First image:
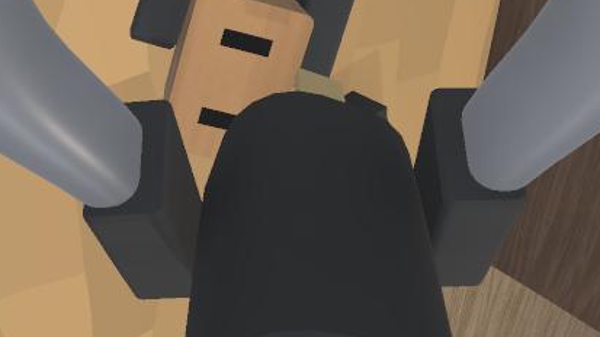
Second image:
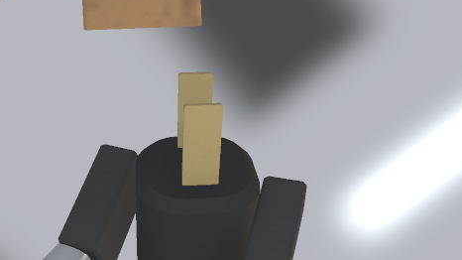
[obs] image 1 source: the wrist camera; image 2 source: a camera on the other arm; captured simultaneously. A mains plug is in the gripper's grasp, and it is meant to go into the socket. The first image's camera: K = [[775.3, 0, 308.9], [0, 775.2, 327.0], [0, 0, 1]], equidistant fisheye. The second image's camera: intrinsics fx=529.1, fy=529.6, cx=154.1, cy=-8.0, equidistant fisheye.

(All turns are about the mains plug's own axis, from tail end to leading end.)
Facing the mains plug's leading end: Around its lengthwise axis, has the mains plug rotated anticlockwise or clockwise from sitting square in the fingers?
Anticlockwise
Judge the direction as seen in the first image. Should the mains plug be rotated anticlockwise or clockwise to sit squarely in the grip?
Anticlockwise
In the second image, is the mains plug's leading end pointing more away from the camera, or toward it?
Toward
